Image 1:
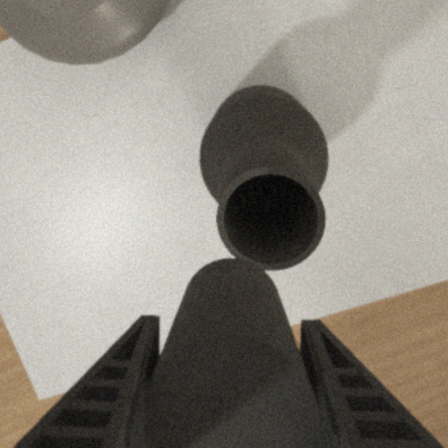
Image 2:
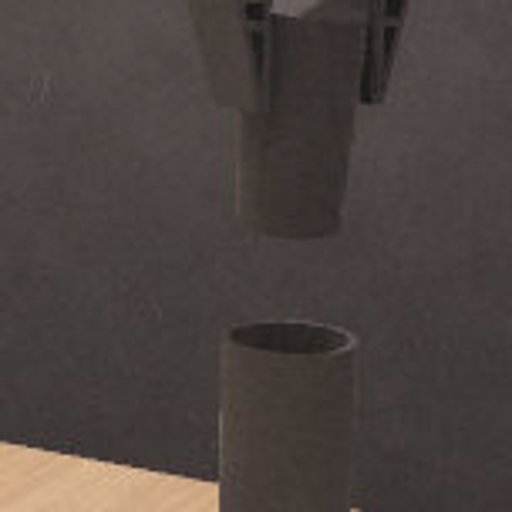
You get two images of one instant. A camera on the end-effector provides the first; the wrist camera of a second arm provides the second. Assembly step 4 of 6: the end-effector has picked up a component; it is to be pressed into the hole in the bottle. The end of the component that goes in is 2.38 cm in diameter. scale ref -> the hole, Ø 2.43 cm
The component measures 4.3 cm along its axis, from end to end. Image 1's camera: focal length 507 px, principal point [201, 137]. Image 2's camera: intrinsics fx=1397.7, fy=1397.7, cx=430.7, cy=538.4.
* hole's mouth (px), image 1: [270, 219]
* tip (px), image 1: [231, 305]
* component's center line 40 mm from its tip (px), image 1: [230, 409]
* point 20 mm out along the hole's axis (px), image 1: [274, 248]
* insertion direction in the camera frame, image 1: [0.10, -0.16, 0.98]
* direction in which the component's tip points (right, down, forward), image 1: [0.07, -0.05, 1.00]
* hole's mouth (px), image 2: [290, 337]
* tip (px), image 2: [288, 223]
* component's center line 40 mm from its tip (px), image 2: [303, 23]
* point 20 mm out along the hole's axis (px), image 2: [293, 239]
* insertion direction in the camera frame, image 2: [-0.07, 0.92, 0.38]
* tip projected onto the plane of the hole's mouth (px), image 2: [285, 317]
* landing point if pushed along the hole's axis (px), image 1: [234, 268]
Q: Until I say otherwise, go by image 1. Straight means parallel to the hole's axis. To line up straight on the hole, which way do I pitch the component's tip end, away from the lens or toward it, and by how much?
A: Toward the lens, 6.4°
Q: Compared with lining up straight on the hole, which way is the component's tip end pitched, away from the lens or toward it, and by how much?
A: Away from the lens, 6.4°
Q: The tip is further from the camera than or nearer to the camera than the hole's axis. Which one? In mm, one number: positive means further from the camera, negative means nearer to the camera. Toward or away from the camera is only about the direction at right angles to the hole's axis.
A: 14
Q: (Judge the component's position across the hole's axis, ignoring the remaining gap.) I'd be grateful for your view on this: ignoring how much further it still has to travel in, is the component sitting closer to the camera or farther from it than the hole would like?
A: farther
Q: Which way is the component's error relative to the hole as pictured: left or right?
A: Left
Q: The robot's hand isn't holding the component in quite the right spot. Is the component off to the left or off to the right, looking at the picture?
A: It's off to the left.
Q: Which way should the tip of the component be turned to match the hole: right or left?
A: Right
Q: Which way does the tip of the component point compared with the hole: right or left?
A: Left
